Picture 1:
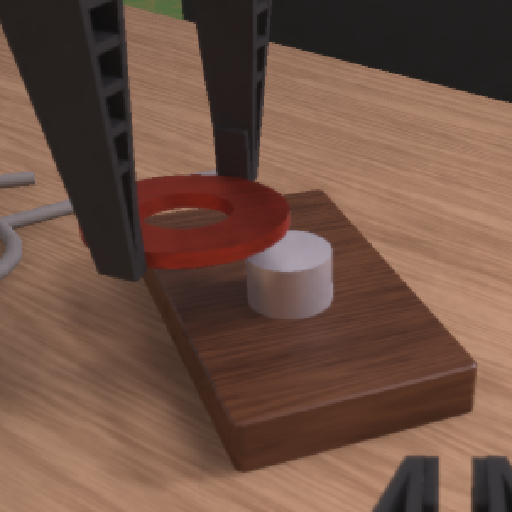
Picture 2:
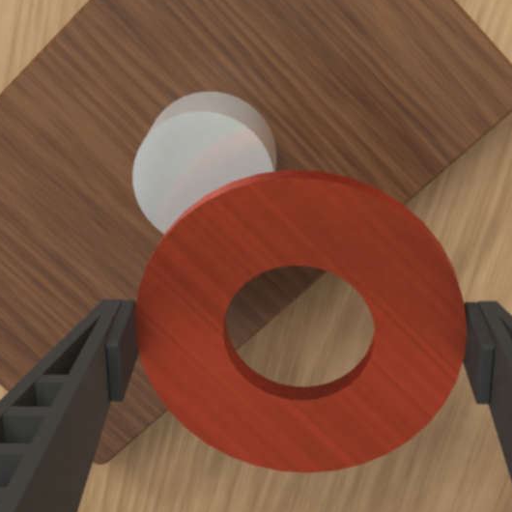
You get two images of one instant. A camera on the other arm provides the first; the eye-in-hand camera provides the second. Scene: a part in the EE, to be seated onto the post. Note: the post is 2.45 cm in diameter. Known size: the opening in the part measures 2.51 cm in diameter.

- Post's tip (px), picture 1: [288, 250]
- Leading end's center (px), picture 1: [187, 225]
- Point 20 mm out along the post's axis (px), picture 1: [285, 185]
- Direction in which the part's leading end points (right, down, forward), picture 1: [-0.04, 0.86, 0.52]
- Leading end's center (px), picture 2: [300, 322]
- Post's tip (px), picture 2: [203, 180]
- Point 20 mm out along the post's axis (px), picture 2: [190, 220]
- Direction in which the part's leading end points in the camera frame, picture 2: [0.08, -0.36, 0.93]
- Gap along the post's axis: 11.4 mm
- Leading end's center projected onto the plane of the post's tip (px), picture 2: [300, 294]
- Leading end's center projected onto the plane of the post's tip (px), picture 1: [191, 263]
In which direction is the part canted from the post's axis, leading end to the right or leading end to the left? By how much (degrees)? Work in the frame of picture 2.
3 deg right
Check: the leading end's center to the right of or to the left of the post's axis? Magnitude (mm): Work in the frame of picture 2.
19.5 mm right
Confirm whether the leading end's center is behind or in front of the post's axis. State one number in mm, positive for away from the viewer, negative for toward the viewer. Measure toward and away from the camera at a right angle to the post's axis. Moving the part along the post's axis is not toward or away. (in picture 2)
+18.9
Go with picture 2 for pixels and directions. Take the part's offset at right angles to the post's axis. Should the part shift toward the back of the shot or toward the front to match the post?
Toward the front
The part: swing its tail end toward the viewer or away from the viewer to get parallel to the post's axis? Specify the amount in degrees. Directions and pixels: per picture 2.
2 deg toward
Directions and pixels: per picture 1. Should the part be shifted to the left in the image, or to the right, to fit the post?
It should be shifted to the right.
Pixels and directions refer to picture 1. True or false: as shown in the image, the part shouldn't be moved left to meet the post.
True
